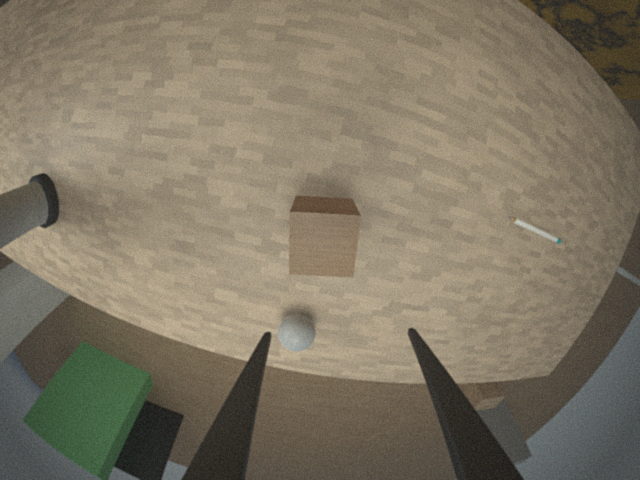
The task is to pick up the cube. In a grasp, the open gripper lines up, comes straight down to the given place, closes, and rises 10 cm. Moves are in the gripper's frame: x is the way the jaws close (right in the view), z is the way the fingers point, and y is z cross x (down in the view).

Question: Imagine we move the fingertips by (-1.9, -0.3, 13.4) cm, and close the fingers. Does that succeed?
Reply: No.
